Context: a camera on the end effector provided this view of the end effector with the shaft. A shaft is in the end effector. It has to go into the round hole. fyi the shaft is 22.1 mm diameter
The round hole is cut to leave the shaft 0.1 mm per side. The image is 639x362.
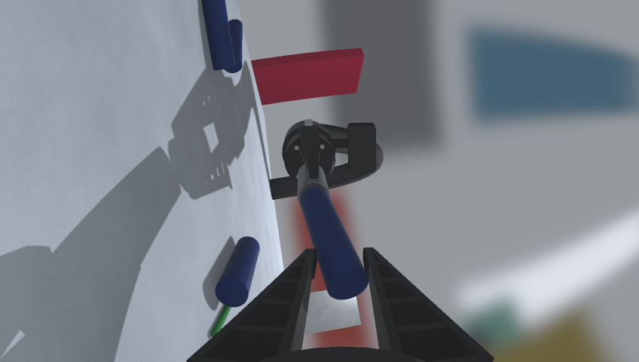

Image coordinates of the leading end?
[314, 200]
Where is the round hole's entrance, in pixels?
[313, 196]
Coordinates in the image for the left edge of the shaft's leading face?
[299, 203]
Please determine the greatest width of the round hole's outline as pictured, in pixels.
28
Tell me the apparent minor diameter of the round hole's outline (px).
26
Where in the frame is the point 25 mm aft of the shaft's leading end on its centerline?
[321, 218]
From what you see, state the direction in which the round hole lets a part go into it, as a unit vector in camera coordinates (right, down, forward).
[-0.06, -0.30, 0.95]
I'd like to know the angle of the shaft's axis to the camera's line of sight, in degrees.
32
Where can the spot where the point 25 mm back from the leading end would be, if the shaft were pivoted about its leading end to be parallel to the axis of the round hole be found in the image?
[316, 213]
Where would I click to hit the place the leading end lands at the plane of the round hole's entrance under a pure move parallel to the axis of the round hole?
[313, 193]
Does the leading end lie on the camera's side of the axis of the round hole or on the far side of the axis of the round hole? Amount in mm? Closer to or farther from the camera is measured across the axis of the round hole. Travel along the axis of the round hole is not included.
3 mm to the camera's side
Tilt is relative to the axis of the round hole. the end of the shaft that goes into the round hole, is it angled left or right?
left
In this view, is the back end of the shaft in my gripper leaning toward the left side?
No
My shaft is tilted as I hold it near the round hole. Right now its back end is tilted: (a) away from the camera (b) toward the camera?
a
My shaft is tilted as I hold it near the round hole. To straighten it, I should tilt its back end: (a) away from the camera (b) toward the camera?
b
